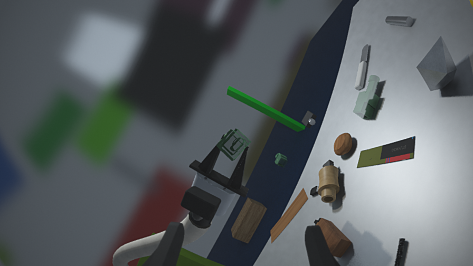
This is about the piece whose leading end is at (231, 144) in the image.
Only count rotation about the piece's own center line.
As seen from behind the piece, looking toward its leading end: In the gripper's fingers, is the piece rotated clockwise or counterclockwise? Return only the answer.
Counterclockwise
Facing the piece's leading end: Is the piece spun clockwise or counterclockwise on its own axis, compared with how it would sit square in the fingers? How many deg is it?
Clockwise, 15 deg
